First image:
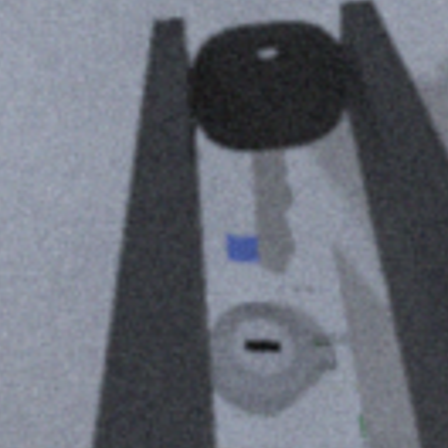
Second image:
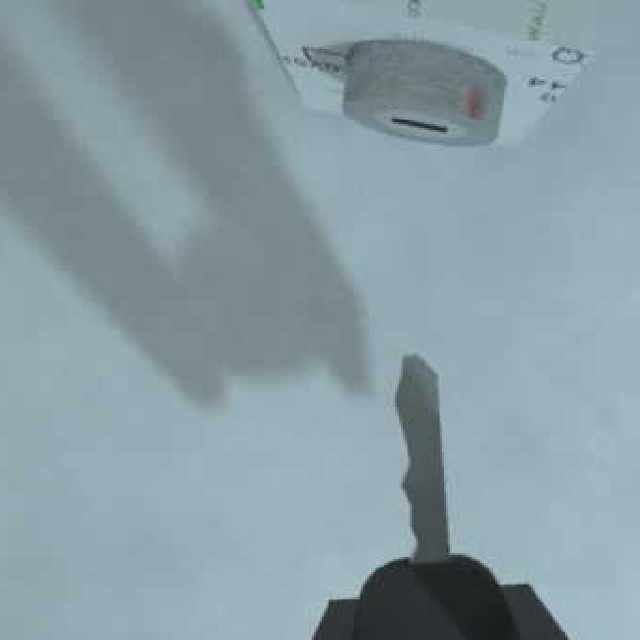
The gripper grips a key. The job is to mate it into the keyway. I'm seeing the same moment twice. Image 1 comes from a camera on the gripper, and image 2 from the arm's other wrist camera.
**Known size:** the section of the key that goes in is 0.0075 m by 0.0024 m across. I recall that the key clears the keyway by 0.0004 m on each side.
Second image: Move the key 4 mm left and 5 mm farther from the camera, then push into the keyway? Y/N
No. Tilt the key's rear end 14° left, pivoting on its leading end. Then make that move, and guide it straight in.
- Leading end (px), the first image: (279, 269)
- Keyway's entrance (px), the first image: (262, 346)
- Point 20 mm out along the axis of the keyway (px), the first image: (282, 288)
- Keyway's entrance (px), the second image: (419, 124)
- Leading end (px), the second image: (410, 355)
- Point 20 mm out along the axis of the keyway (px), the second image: (397, 265)
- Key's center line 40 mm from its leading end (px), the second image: (430, 598)
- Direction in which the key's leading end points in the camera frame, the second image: [-0.08, -0.96, -0.26]
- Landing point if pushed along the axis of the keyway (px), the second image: (449, 120)
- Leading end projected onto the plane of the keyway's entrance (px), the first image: (246, 368)
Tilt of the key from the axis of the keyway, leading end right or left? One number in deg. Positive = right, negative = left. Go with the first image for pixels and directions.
14
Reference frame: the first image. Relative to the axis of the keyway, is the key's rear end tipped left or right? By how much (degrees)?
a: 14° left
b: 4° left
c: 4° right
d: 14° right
a
